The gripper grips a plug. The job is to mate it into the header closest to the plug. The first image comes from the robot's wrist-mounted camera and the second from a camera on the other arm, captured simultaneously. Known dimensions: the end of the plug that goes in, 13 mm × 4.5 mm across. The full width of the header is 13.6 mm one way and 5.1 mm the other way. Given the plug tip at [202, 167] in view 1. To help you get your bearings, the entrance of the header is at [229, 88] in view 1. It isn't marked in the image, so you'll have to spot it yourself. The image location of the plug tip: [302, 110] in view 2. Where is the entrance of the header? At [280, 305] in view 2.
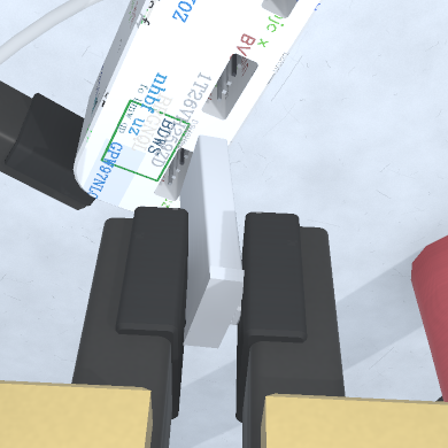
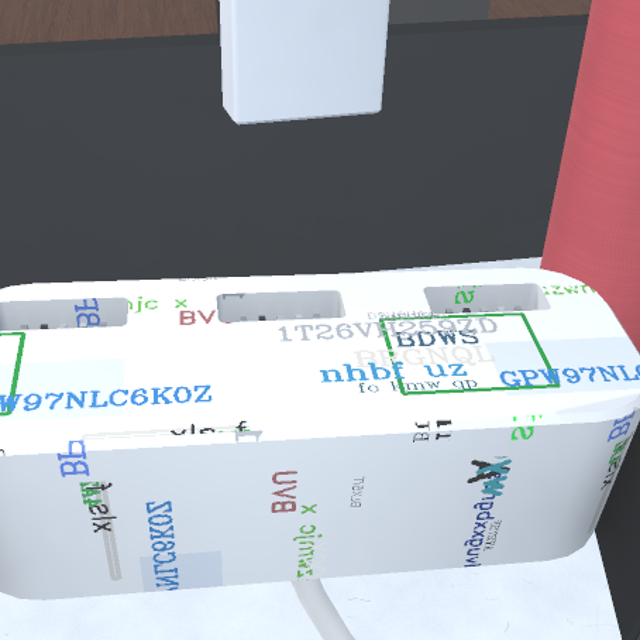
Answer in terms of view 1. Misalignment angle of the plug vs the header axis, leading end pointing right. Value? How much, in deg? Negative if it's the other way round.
-4
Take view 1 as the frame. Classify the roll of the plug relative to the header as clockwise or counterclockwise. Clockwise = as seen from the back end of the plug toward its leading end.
counterclockwise
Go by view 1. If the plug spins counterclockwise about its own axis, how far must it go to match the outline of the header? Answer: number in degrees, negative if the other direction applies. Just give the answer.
-11
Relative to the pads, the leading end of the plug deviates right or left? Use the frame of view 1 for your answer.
left
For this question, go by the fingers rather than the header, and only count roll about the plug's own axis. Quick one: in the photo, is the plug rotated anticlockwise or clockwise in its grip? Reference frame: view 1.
It's rotated clockwise in its grip.
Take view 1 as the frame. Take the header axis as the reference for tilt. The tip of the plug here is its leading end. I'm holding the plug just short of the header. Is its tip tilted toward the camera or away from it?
Toward the camera.
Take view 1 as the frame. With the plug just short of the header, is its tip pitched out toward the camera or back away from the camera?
Out toward the camera
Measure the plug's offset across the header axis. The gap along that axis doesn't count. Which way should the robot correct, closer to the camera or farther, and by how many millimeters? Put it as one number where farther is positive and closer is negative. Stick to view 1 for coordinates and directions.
+1 mm
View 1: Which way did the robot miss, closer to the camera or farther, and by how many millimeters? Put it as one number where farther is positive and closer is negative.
-1 mm
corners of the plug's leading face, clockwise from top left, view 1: [198, 133], [227, 138], [206, 199], [179, 195]
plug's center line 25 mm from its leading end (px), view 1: [212, 293]
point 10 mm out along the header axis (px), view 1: [229, 121]
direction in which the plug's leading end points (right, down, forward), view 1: [-0.07, -0.75, 0.66]
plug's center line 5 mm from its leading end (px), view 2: [303, 49]
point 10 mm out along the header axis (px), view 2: [283, 223]
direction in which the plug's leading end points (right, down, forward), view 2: [-0.04, 0.78, 0.62]
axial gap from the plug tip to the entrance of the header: 24 mm
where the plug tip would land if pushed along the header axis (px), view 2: [293, 330]
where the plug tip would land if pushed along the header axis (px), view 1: [205, 82]
